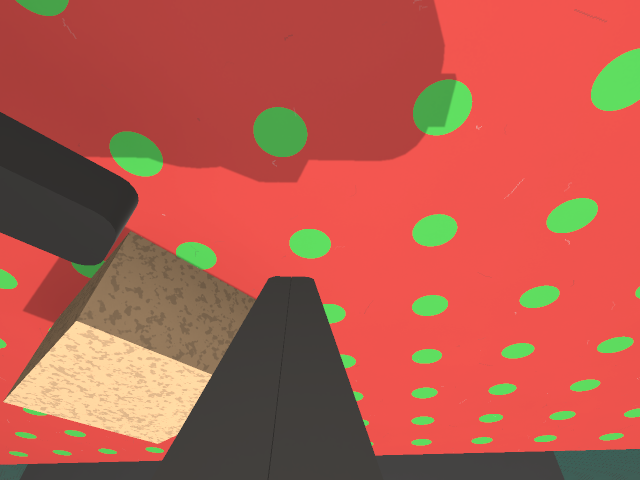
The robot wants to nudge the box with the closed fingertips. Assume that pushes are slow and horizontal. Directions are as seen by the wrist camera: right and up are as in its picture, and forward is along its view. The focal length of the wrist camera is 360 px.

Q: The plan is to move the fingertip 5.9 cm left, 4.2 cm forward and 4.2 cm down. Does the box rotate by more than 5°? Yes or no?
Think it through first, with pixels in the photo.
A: The push goes from (292, 281) to (158, 370).
In the photo, it goes mostly left.
The center of mass is at (146, 353). Projected to the push's height, it's at (131, 389).
The push's line passes through the center of mass.
Pushing left, through the center of mass, slides it with almost no turn.
Answer: No
